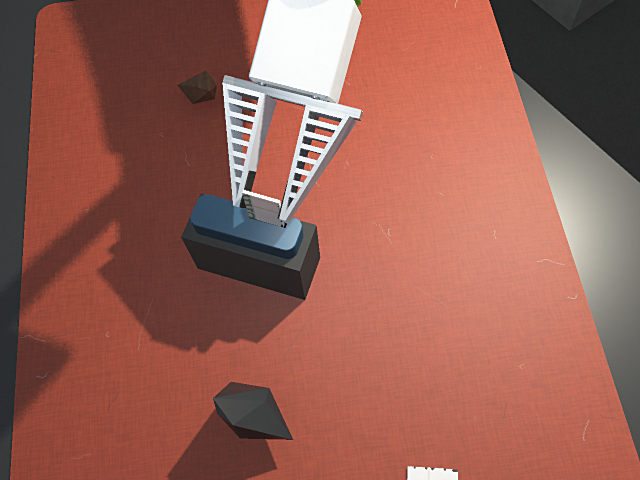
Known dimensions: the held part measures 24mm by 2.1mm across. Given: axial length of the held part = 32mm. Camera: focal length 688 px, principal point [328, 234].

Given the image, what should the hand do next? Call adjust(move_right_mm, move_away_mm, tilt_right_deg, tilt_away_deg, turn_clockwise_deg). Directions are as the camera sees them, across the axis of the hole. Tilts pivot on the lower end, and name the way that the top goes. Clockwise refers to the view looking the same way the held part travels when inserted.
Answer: adjust(0.9, 1.5, -1, -1, -1)

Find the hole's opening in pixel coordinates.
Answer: [268, 220]

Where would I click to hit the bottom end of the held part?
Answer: [266, 221]

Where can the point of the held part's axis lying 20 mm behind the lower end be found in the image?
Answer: [263, 206]

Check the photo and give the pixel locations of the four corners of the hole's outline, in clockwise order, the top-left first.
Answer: [250, 213], [287, 223], [285, 228], [248, 218]

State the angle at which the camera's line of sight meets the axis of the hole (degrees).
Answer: 28

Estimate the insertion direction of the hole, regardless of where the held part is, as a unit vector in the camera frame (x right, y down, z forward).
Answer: [0.04, 0.43, 0.90]

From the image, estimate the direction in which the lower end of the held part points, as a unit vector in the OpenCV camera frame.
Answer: [0.03, 0.45, 0.89]

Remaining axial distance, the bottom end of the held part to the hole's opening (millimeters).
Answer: 2.7 mm

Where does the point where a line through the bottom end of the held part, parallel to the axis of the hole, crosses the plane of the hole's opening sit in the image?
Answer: [267, 223]
